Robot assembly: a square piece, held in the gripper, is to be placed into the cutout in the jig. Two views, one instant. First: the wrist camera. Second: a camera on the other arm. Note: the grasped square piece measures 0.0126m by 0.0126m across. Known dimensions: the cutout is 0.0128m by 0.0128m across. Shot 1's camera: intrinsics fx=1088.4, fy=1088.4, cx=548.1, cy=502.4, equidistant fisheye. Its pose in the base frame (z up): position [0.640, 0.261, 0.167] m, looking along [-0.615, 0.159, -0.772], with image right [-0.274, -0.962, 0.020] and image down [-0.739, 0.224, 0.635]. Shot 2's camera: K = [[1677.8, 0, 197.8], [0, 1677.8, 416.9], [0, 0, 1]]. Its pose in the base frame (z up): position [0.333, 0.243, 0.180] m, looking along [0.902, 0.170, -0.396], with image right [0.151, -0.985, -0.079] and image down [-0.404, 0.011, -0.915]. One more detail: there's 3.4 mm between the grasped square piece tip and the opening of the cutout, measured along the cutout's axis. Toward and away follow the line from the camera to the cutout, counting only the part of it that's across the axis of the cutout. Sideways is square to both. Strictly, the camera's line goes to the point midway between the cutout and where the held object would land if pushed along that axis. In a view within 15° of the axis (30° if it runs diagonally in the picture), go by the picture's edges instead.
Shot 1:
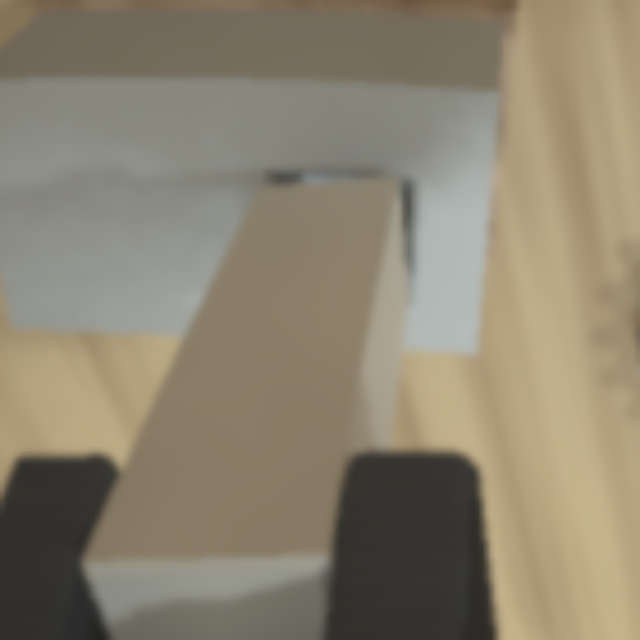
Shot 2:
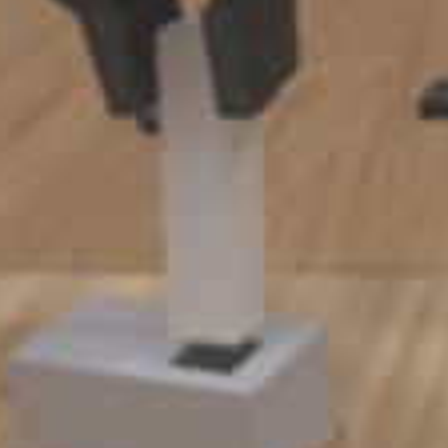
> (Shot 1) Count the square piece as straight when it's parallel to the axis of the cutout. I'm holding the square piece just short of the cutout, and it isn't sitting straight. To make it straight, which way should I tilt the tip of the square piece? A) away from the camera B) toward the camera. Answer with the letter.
B
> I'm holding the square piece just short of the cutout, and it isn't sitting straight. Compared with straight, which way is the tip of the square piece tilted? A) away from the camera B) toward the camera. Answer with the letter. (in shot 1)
A
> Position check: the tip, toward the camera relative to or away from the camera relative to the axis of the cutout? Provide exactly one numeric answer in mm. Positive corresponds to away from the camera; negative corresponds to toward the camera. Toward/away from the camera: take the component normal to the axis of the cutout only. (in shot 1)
-1.5
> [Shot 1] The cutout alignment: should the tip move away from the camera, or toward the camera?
away
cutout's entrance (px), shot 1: (341, 239)
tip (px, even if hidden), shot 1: (336, 244)
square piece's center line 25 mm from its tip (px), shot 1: (295, 381)
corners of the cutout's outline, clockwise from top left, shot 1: (273, 176), (411, 184), (406, 300), (277, 292)
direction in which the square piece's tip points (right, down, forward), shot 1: [-0.05, -0.60, 0.80]
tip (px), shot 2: (217, 331)
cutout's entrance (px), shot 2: (215, 353)
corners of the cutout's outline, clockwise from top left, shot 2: (165, 364), (202, 333), (264, 342), (229, 373)
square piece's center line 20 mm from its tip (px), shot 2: (214, 220)
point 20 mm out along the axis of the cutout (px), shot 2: (201, 246)
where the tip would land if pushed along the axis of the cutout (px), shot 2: (219, 349)
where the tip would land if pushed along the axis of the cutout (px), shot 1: (341, 225)
